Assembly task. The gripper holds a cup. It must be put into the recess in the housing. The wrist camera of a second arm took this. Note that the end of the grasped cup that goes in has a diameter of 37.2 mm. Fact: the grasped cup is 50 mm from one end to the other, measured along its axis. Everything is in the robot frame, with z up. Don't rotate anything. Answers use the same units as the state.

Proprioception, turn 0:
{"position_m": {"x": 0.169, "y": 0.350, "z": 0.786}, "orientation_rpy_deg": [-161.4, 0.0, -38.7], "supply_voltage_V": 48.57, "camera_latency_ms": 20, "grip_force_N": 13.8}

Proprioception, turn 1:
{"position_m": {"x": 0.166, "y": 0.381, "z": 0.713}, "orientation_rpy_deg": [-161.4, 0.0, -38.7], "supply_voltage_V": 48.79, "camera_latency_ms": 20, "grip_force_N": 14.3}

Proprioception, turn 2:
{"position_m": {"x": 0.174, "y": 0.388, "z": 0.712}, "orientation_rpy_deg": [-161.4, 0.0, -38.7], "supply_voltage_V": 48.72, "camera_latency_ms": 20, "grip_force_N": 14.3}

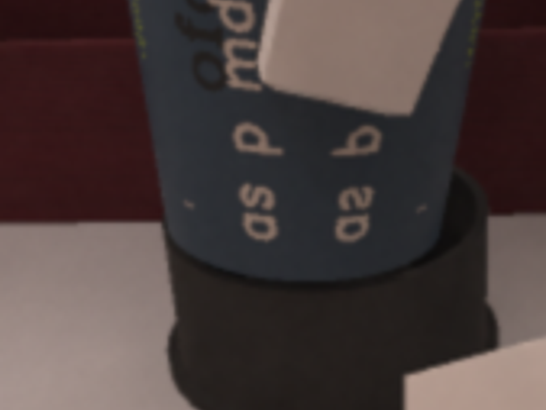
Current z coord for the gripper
0.712
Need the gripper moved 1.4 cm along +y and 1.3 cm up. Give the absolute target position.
{"x": 0.174, "y": 0.402, "z": 0.725}
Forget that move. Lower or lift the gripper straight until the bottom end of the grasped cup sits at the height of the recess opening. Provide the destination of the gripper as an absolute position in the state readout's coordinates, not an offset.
{"x": 0.174, "y": 0.388, "z": 0.710}
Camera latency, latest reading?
20 ms
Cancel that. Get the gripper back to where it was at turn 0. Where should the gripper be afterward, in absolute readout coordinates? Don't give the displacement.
{"x": 0.169, "y": 0.350, "z": 0.786}
